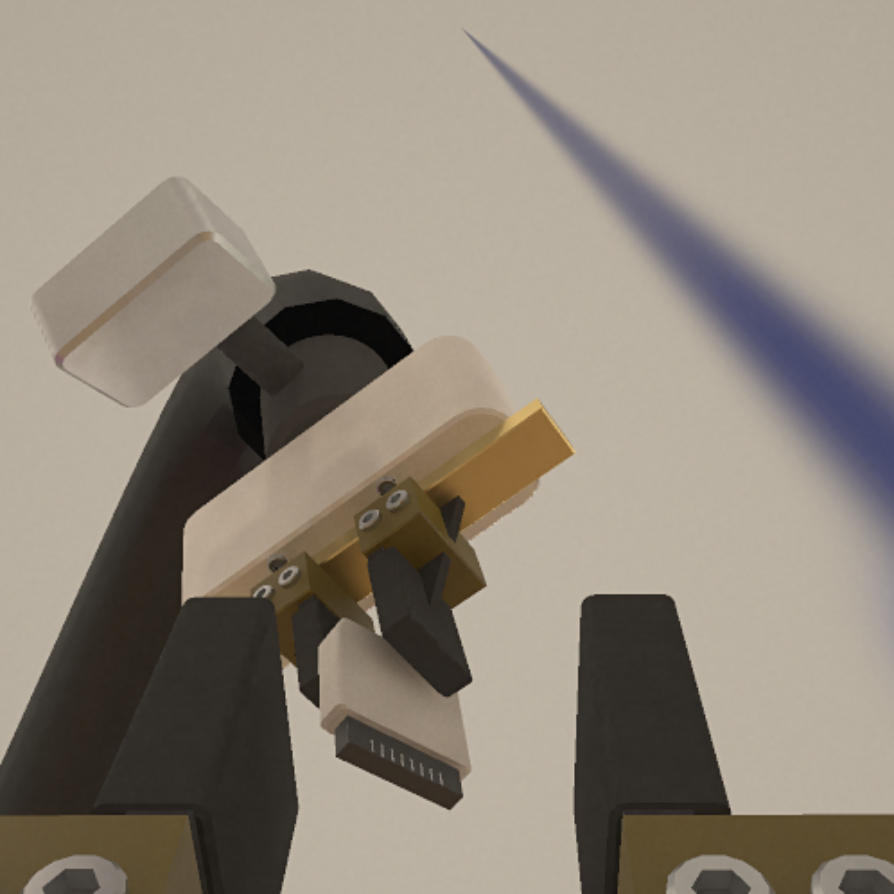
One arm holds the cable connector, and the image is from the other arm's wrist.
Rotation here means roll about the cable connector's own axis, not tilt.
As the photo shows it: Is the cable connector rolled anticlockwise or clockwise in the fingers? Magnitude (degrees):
18 deg anticlockwise

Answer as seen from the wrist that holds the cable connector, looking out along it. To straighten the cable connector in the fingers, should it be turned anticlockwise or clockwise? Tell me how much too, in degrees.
18 deg anticlockwise

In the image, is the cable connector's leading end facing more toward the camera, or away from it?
Toward

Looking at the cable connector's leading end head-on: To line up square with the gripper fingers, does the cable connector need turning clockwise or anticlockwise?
Clockwise

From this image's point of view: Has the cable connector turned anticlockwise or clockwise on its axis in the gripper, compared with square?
Anticlockwise
